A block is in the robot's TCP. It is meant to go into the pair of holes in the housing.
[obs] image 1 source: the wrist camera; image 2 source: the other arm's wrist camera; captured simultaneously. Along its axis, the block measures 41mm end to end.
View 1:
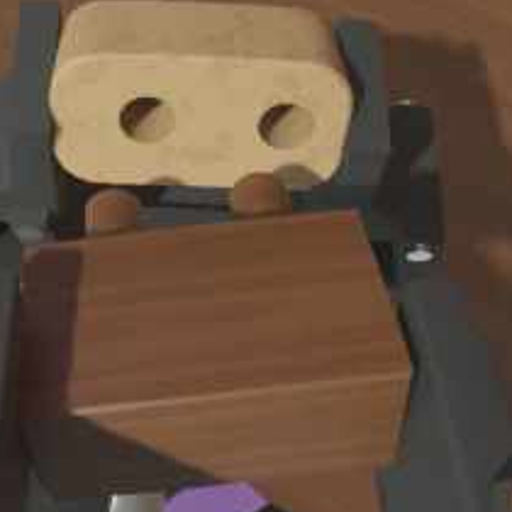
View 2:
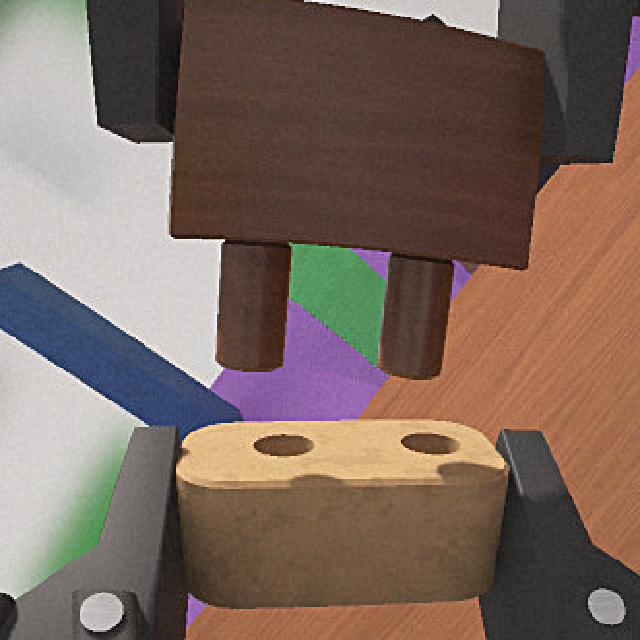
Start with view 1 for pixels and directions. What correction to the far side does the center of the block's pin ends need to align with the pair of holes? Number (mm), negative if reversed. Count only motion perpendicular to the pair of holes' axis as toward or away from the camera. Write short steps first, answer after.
View 1: leading end at (185, 200), pair of holes at (217, 123)
View 2: leading end at (331, 369), pair of holes at (358, 444)
Let g be the gap along the axis, d the offset away from view 1's camera, and s the offset to the right in view 1
s ≈ -4.8 mm
In view 1 it looks 10.3 mm out along the axis: 0.57 g + 0.82 d + 0.03 s = 10.3
In view 2 it looks 8.7 mm out along the axis: 0.94 g - 0.33 d + 0.08 s = 8.7
Solving: g = 11.4 mm, d = 4.8 mm
Answer: -4.8
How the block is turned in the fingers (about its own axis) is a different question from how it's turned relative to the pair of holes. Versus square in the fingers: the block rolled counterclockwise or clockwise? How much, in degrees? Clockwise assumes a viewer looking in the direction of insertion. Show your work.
Across its leading end, its midline runs from (85, 213) to (284, 189)
Square in the fingers, that would run from (84, 202) to (284, 200)
So it's rolled about 8° counterclockwise
Answer: Counterclockwise, 8°
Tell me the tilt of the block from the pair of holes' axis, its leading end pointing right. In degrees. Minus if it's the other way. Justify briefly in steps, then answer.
Leading end at (185, 200)
30 mm back along its center line: (209, 366)
If it were straight, that would be at (186, 373)
The difference has a component of 22.7 px right
At about 8.99 px/mm, that's 22.7 / 8.99 = 2.5 mm
Its rear end leans asin(2.5 / 30) = 5° that way, so its leading end points left
Answer: -5
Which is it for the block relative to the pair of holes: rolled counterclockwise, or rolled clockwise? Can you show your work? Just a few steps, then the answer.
Across its leading end, its midline runs from (85, 213) to (284, 189)
Matched to the pair of holes, that would run from (84, 202) to (284, 200)
So it's rolled about 8° counterclockwise
Answer: Counterclockwise
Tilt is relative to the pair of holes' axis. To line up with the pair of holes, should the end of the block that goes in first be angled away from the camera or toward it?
toward
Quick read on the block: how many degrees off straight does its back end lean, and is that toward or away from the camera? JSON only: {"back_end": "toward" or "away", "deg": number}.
{"back_end": "toward", "deg": 2}
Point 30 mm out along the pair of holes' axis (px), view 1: (226, 270)
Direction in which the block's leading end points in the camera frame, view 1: [-0.02, -0.78, 0.62]
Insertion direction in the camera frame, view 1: [0.06, -0.80, 0.59]
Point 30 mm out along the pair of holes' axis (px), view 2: (364, 211)
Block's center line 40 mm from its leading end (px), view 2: (359, 35)
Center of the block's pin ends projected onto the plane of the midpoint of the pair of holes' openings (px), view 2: (329, 459)
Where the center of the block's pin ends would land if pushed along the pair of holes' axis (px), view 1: (184, 151)
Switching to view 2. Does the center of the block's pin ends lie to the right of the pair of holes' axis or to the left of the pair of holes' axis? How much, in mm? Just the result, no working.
Left, 3.6 mm
